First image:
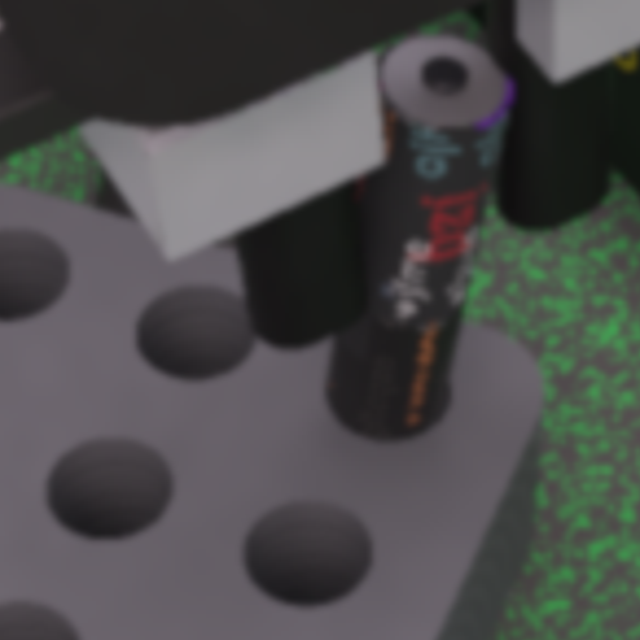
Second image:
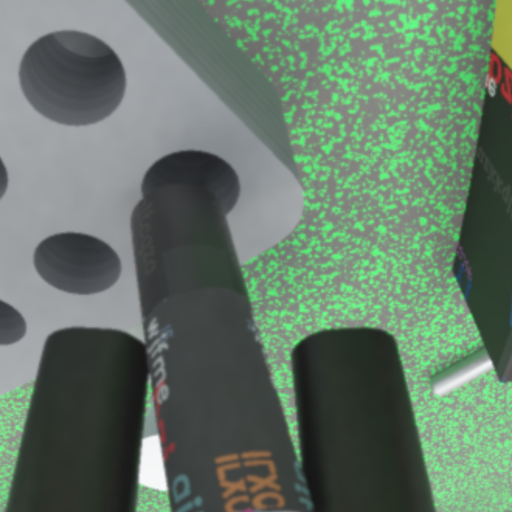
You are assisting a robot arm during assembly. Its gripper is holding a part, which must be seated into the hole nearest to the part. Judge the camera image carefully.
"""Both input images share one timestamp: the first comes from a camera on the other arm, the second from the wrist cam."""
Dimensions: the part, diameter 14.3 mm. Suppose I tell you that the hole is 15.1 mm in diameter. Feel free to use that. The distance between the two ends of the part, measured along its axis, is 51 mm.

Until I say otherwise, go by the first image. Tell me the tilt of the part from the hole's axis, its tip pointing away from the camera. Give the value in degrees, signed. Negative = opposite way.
-2

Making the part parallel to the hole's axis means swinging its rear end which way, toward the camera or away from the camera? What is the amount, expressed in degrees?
Toward, 2°

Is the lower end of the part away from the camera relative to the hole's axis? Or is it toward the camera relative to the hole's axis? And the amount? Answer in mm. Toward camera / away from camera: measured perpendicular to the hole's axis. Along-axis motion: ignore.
Toward, 3.4 mm

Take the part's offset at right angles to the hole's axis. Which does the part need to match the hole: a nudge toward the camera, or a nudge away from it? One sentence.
It needs a nudge away from the camera.

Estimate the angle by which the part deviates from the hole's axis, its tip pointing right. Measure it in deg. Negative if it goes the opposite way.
-7

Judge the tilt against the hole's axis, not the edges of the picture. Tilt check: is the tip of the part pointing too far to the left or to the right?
left

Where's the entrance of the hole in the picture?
(389, 391)

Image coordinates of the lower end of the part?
(384, 396)

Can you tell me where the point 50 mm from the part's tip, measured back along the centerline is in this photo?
(443, 80)

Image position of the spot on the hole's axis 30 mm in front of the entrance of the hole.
(387, 222)

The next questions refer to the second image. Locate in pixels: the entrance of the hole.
(190, 190)

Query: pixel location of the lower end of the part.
(177, 218)

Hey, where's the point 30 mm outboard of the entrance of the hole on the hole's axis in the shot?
(195, 347)

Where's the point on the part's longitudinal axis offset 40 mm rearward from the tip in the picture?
(228, 456)

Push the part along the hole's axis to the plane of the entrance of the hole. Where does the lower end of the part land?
(177, 204)

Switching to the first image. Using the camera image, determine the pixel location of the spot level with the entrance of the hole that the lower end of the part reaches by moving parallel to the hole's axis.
(384, 414)
